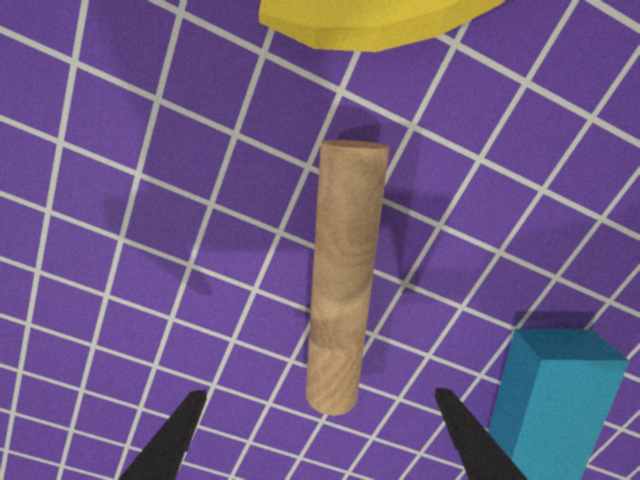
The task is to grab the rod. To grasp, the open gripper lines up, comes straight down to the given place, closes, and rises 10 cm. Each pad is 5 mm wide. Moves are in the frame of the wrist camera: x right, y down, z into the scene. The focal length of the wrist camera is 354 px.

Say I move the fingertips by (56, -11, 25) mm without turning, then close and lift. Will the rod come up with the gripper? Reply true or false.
false
